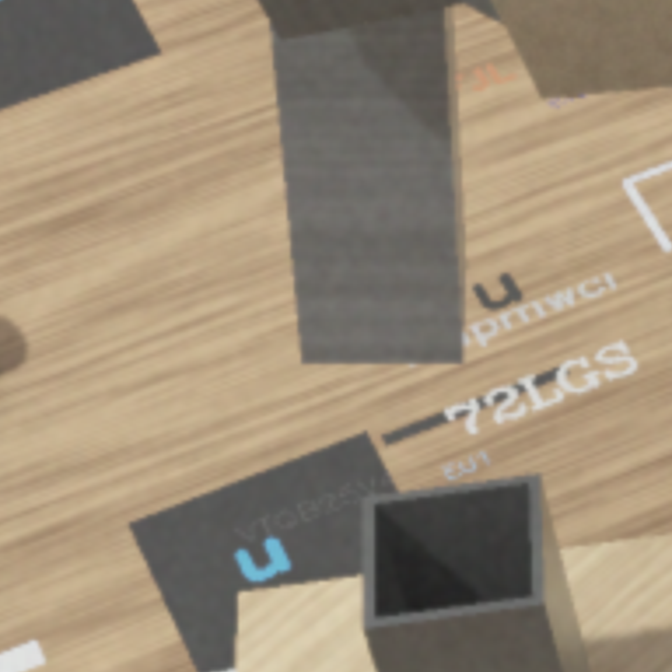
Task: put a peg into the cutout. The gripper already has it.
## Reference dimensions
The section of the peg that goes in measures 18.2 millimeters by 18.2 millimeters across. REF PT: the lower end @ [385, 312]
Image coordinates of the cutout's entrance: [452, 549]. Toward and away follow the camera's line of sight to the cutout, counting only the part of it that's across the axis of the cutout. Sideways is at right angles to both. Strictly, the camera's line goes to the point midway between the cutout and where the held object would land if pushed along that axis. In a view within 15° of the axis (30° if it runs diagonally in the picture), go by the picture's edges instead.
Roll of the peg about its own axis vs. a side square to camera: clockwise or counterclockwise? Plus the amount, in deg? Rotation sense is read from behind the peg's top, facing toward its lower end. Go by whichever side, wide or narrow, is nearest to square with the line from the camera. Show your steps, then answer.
Across its lower end, its midline runs from [305, 312] to [465, 311]
Square to the camera, that would run from [305, 316] to [464, 307]
So it's rolled about 5° clockwise
=> Clockwise, 5°
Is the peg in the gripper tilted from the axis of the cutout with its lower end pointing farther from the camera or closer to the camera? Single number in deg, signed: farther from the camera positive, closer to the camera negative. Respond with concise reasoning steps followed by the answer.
If it were straight, the peg would be seen about 47° from end-on
It's seen about 49° from end-on
Its top leans 49 - 47 = 2° farther from the camera, so its lower end points closer to the camera
=> -2
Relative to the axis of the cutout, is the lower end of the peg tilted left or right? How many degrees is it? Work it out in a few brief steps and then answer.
Lower end at [385, 312]
30 mm back along its center line: [370, 109]
If it were straight, that would be at [330, 120]
The difference has a component of 42.0 px right
At about 9.17 px/mm, that's 42.0 / 9.17 = 4.6 mm
Its top leans asin(4.6 / 30) = 9° that way, so its lower end points left
=> Left, 9°
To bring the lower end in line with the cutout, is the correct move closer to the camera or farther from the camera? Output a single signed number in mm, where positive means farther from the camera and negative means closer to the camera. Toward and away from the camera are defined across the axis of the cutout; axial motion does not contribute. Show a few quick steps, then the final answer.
Lower end at [385, 312], cutout at [452, 549]
Gap along the axis ≈ 41.2 mm
Pushed straight in, it lands at [452, 546]
Its miss has a component of 2.7 px farther from the camera
Scale that way ≈ 5.79 px/mm
Offset = 2.7 / 5.79 = 0.5 mm
=> -0.5
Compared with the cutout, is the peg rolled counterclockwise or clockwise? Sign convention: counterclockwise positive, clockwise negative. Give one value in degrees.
-2
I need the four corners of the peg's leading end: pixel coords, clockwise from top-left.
[309, 262], [466, 261], [463, 363], [301, 364]
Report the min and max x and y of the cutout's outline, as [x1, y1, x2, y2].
[373, 482, 533, 618]
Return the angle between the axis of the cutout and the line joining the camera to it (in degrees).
44°
